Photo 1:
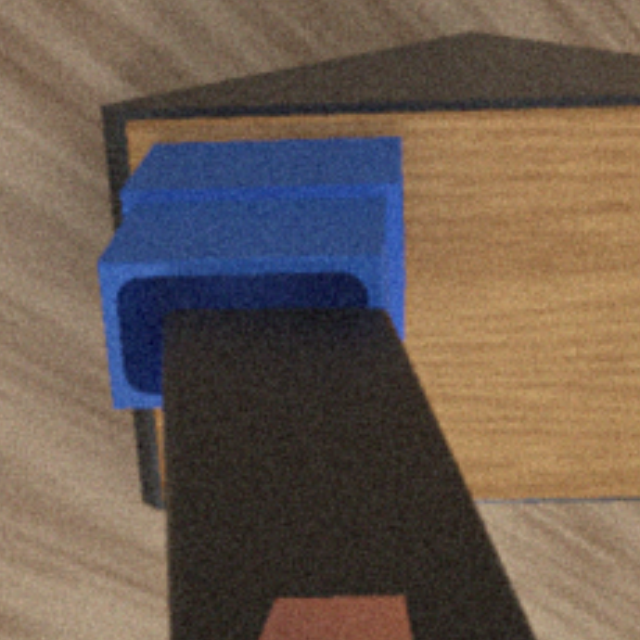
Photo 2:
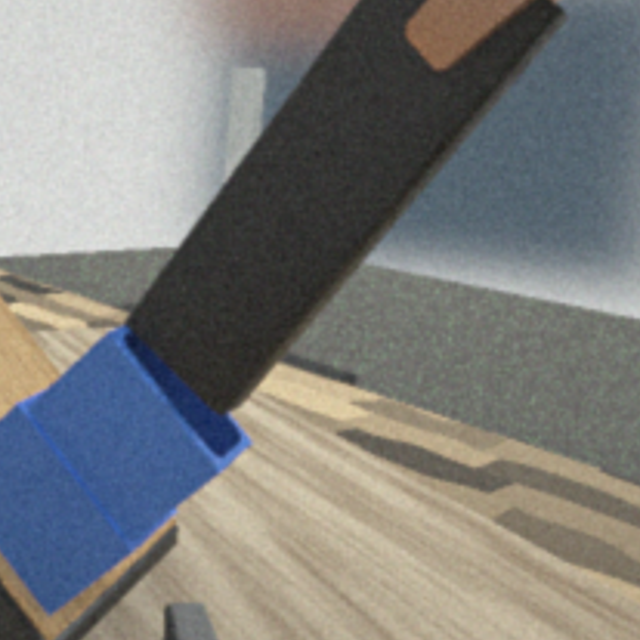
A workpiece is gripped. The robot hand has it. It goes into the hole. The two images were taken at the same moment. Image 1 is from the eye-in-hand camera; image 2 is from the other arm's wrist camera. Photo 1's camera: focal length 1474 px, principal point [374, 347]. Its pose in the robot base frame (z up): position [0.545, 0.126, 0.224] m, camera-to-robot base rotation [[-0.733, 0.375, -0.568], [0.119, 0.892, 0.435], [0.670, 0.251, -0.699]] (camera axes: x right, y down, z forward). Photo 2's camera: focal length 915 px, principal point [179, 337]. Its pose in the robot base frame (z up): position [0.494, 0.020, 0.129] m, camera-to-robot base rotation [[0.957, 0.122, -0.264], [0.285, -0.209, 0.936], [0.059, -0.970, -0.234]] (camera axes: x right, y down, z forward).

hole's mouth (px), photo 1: [244, 334]
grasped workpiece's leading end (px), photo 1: [277, 357]
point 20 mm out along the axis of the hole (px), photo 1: [226, 391]
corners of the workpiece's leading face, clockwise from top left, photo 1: [160, 308], [392, 307], [387, 403], [161, 407]
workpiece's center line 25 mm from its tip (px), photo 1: [294, 432]
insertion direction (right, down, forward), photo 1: [0.03, -0.37, 0.93]
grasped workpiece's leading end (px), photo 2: [183, 362]
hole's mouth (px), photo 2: [183, 388]
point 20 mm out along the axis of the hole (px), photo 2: [246, 335]
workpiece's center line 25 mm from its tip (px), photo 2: [248, 280]
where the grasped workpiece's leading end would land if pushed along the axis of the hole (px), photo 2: [175, 370]
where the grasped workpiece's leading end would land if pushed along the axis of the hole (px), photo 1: [278, 349]
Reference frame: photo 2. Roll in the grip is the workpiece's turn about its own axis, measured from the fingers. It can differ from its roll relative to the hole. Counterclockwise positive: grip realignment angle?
+5°
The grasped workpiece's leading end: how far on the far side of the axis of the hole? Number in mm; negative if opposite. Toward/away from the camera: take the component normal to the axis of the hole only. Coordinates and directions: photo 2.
2.7
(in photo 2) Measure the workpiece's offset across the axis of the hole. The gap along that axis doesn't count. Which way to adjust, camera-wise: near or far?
Near.
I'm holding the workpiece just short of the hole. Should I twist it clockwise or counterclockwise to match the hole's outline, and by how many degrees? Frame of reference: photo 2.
Counterclockwise, 5 degrees.
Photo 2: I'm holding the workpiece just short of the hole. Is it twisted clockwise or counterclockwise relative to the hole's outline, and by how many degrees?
Clockwise, 5 degrees.
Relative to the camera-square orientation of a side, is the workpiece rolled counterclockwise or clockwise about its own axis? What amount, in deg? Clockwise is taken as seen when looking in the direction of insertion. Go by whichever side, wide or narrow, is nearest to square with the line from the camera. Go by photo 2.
14 deg clockwise
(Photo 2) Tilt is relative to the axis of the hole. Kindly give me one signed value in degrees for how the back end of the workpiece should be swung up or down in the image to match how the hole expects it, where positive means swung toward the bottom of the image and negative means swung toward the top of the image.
+10°
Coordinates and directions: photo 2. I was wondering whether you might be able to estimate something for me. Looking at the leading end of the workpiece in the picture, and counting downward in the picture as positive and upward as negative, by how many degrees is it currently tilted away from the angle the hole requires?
+10°
